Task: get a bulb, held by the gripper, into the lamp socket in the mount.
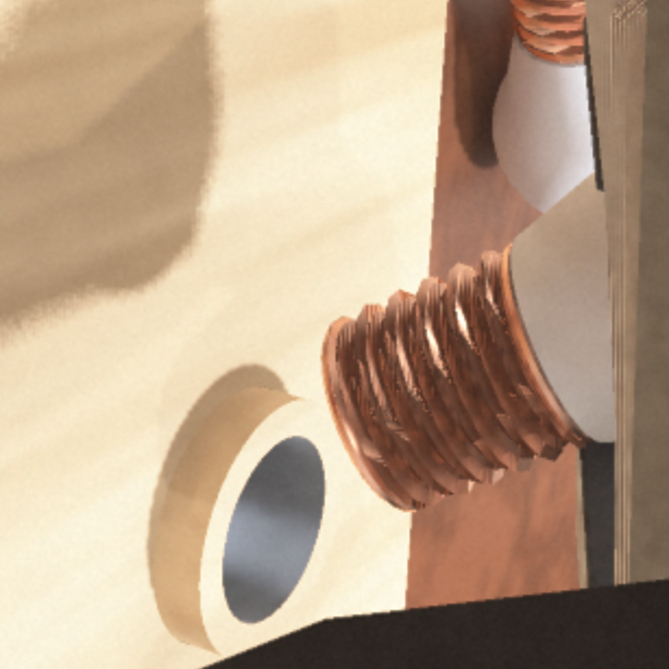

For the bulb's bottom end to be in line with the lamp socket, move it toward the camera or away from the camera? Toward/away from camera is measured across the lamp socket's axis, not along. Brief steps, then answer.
Leading end at [372, 416], lamp socket at [275, 529]
Gap along the axis ≈ 13.0 mm
Pushed straight in, it lands at [207, 370]
Its miss has a component of 111.5 px toward the camera
Scale that way ≈ 6.69 px/mm
Offset = 111.5 / 6.69 = 16.7 mm
=> Away
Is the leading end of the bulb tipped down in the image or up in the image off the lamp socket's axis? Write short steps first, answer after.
Leading end at [372, 416]
10 mm back along its center line: [507, 360]
If it were straight, that would be at [510, 455]
The difference has a component of 89.8 px up in the image
At about 15.8 px/mm, that's 89.8 / 15.8 = 5.7 mm
Its tail end leans asin(5.7 / 10) = 35° that way, so its leading end points down in the image
=> Down
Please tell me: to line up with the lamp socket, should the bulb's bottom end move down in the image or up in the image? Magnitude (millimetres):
Down, 9.5 mm
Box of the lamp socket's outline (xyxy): [222, 435, 325, 623]
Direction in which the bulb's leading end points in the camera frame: [-0.86, 0.38, 0.35]
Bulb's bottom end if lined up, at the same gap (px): [426, 578]
